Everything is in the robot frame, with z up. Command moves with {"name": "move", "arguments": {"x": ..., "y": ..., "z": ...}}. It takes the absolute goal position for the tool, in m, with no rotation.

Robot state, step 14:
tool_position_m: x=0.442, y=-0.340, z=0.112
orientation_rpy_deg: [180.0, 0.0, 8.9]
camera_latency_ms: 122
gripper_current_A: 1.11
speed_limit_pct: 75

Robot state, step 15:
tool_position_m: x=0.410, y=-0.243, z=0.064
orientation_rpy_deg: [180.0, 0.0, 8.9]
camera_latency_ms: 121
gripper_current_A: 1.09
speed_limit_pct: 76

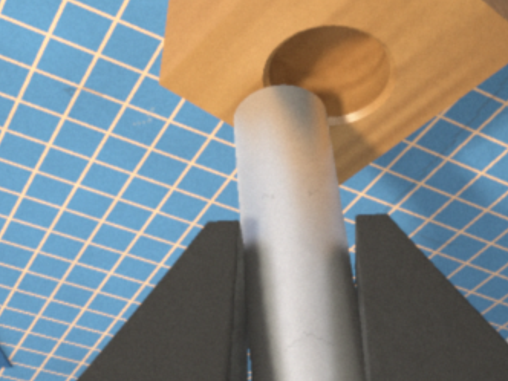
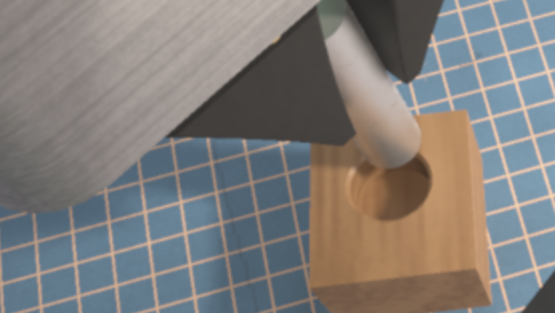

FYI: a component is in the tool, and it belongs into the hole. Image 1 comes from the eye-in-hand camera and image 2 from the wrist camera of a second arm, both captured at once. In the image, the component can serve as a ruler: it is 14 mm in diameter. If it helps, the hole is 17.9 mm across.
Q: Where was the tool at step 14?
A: x=0.442, y=-0.340, z=0.112

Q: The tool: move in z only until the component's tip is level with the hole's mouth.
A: {"name": "move", "arguments": {"x": 0.410, "y": -0.243, "z": 0.062}}
